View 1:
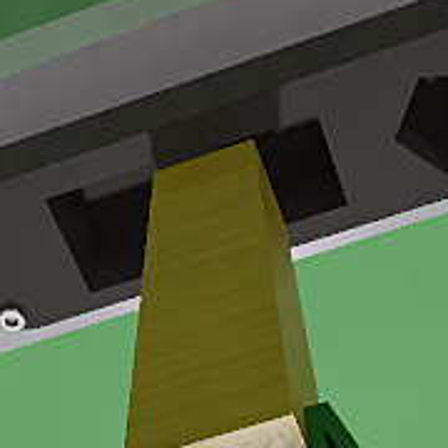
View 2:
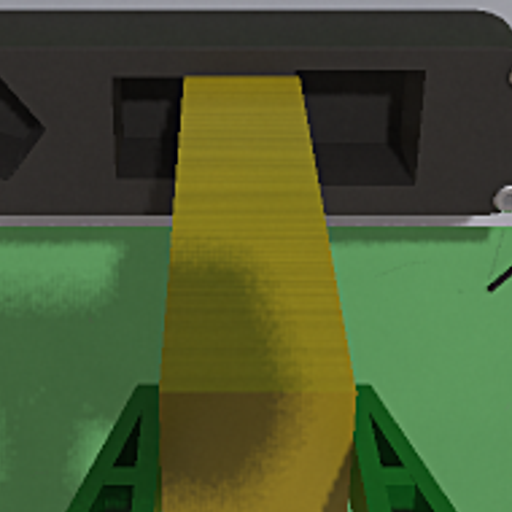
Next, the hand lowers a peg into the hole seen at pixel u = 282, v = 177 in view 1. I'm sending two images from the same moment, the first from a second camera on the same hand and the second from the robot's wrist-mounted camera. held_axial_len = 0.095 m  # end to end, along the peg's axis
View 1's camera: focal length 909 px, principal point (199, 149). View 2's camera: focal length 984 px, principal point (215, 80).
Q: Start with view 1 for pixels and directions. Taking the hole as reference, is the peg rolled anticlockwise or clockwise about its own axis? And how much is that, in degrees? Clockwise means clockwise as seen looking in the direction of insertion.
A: 0°

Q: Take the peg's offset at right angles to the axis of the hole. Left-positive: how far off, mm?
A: 15 mm

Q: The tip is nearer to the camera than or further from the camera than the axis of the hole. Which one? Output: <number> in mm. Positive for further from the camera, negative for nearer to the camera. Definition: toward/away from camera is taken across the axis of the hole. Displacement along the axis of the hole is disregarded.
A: 4
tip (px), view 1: (221, 200)
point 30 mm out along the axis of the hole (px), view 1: (294, 241)
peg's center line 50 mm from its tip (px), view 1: (227, 321)
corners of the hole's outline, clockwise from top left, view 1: (214, 148), (317, 114), (348, 205), (249, 236)
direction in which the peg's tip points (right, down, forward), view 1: [0.00, -0.39, 0.92]
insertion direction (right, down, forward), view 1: [0.00, -0.40, 0.92]
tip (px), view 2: (241, 127)
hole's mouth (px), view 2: (170, 129)
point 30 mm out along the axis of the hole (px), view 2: (163, 200)
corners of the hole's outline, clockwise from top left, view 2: (111, 77), (227, 77), (226, 179), (115, 179)
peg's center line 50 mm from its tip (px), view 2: (247, 262)
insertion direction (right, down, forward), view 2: [0.00, -0.40, 0.92]
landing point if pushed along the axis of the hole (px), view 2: (241, 127)
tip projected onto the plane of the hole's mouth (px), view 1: (221, 199)

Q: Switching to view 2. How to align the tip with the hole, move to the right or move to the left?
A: left
